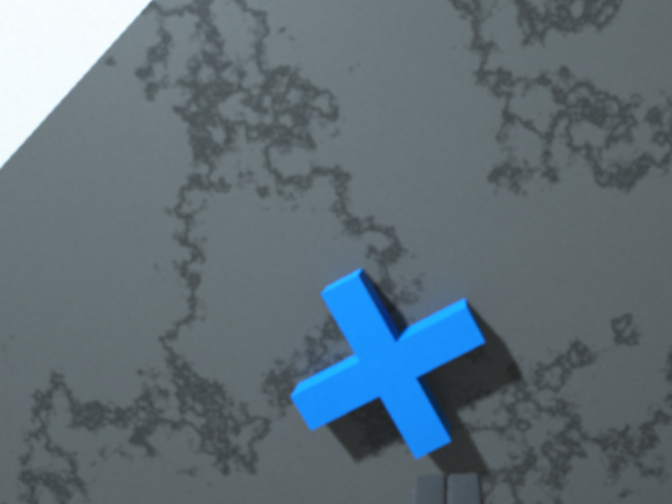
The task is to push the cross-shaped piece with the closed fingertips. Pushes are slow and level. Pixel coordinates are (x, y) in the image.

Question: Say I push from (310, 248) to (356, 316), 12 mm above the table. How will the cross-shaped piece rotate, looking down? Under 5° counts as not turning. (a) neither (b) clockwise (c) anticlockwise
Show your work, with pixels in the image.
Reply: In the image, it goes mostly down.
The center of mass is at (389, 363).
The push's line passes through the center of mass.
Pushing down, through the center of mass, slides it with almost no turn.
Answer: a
